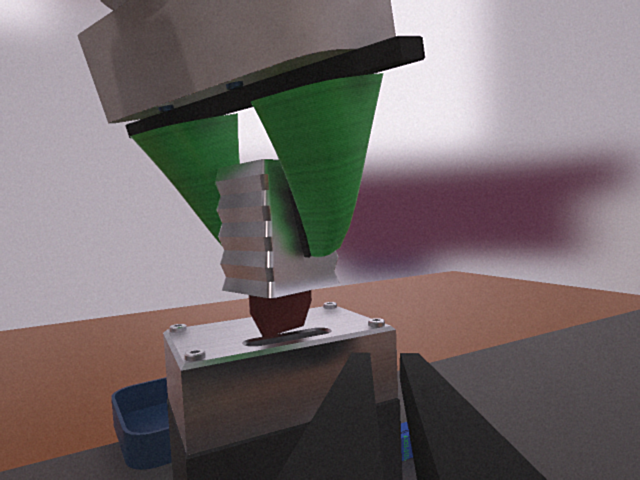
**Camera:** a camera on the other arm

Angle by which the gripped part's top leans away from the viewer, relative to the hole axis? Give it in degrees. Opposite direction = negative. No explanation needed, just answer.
0

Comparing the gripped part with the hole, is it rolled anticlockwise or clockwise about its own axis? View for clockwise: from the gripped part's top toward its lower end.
anticlockwise

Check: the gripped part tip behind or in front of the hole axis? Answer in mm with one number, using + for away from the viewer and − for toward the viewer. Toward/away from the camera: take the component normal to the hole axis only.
1.6

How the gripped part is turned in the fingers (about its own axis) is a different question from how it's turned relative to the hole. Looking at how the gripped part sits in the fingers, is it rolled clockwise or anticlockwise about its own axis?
clockwise

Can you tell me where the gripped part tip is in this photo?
(283, 330)

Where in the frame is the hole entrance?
(288, 336)

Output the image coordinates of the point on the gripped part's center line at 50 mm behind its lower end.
(276, 198)

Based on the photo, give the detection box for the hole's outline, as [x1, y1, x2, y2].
[244, 328, 329, 345]

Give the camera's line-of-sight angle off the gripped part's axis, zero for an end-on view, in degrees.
75°

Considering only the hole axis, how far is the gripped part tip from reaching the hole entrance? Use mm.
1.9 mm

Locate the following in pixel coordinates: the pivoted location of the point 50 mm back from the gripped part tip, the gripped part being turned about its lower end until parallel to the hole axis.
(276, 198)

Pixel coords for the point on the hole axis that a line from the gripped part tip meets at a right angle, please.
(288, 331)

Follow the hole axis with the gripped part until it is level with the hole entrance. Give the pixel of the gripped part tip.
(284, 335)

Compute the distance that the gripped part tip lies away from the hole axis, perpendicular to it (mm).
2.3 mm
